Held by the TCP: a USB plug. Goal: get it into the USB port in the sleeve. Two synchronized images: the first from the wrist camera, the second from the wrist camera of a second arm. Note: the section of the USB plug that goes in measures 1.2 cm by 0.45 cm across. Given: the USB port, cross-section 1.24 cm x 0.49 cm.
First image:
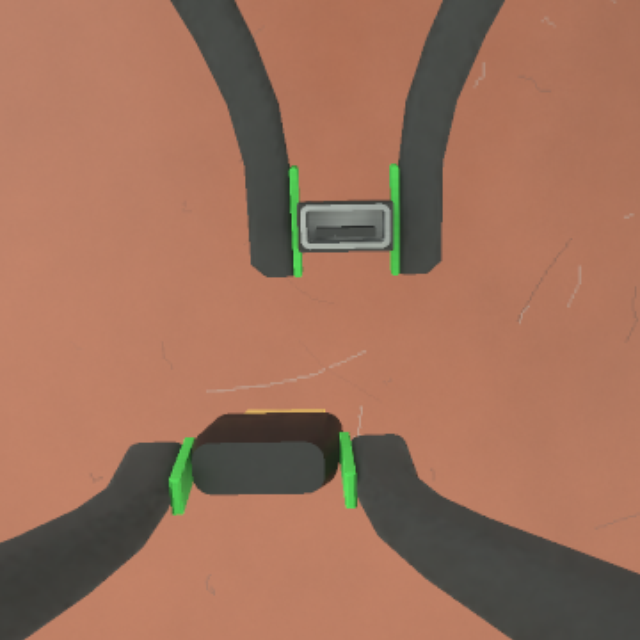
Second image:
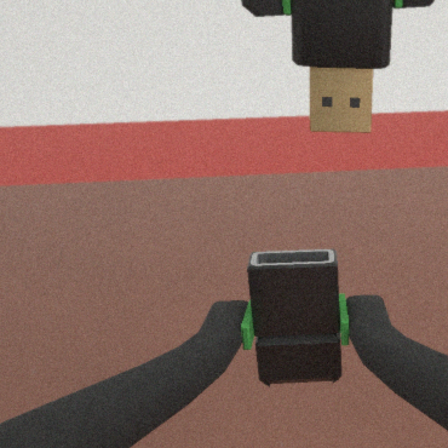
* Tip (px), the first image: (286, 423)
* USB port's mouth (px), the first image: (345, 226)
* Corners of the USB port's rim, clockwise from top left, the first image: (305, 211), (384, 209), (385, 242), (306, 243)
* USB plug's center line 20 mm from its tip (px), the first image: (270, 448)
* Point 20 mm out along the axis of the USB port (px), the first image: (345, 230)
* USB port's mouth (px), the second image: (292, 257)
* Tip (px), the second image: (340, 129)
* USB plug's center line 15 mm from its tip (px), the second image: (341, 47)
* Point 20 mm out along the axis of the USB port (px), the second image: (284, 137)
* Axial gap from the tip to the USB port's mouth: 16 mm
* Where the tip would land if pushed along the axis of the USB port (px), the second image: (342, 208)
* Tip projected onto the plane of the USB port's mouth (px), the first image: (291, 403)
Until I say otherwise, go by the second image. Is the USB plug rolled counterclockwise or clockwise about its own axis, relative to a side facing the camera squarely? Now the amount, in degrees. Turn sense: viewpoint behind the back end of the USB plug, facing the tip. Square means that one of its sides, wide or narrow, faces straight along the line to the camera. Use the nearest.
2.3° counterclockwise
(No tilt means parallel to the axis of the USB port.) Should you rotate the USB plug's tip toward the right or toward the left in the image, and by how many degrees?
Toward the right, 2.7°
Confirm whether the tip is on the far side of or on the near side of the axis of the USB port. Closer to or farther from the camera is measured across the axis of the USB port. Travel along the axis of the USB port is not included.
Far side
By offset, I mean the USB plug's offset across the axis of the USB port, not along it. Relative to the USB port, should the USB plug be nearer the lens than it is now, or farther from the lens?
Nearer
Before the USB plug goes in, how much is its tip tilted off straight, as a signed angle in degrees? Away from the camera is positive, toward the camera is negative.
+3.2°
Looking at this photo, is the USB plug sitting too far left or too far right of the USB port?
It's sitting too far right.
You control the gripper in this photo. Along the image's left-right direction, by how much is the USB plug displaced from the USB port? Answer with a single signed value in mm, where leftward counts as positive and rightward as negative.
-10 mm
